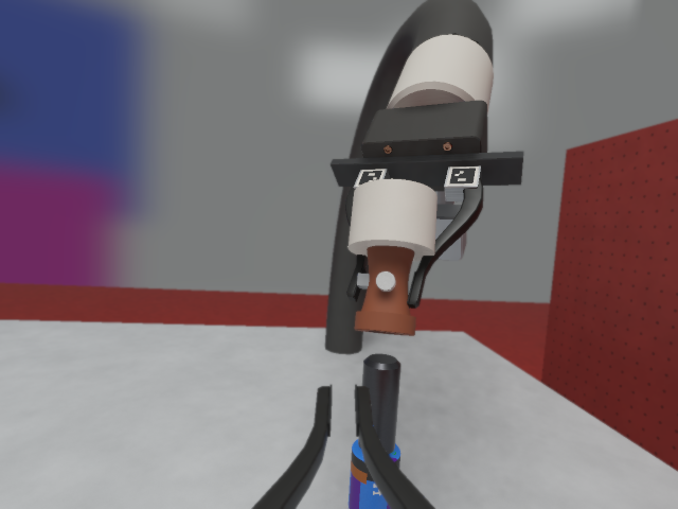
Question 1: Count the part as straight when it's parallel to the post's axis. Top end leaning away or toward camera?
away
